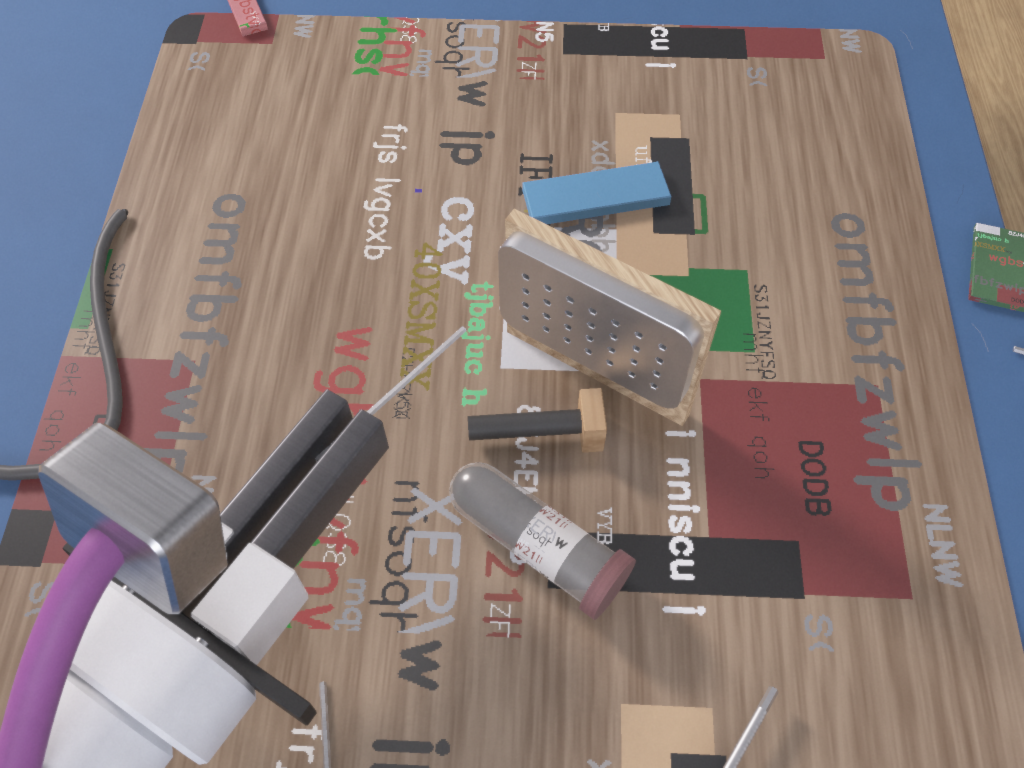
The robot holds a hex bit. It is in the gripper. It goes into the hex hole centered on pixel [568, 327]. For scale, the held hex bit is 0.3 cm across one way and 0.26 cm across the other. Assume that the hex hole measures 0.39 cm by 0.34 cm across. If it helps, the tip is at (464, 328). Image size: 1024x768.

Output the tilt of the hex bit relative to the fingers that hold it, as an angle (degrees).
11.2
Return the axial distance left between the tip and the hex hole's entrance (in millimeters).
33.6
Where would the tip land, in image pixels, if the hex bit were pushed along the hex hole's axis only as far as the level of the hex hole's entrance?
(507, 274)
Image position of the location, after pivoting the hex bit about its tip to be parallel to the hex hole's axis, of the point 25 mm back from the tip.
(430, 371)
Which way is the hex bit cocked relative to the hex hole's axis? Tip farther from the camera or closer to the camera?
closer
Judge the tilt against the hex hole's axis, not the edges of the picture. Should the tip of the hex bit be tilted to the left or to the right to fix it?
The tip should be tilted to the left.
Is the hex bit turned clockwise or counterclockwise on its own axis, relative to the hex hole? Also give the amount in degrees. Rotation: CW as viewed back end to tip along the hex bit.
Unclear from this view: somewhere between 42.0 degrees clockwise and 23.0 degrees counterclockwise. I'd look again from closer, or from another side.
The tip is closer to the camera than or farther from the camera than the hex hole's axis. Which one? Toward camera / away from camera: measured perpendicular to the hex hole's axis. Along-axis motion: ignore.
closer
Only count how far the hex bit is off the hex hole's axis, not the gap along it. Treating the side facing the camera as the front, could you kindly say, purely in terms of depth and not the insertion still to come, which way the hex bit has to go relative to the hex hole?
Toward the back
